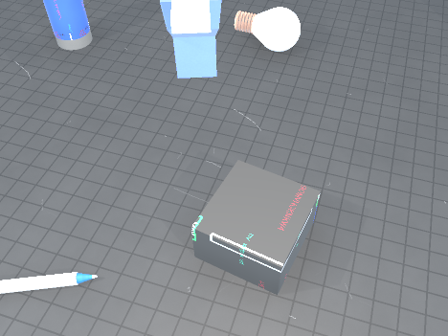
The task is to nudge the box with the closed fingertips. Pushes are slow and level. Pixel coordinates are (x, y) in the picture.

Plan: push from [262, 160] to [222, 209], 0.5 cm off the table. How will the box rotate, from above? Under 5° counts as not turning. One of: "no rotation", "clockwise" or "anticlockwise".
anticlockwise
